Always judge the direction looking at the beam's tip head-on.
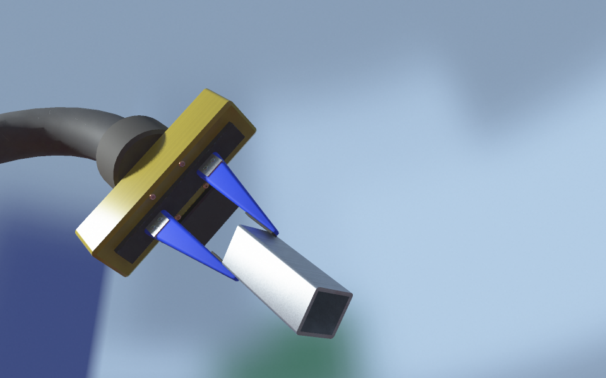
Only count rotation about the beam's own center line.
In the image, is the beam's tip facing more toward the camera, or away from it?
Toward
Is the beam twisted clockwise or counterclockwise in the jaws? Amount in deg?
22° counterclockwise
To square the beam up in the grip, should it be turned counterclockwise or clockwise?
Clockwise
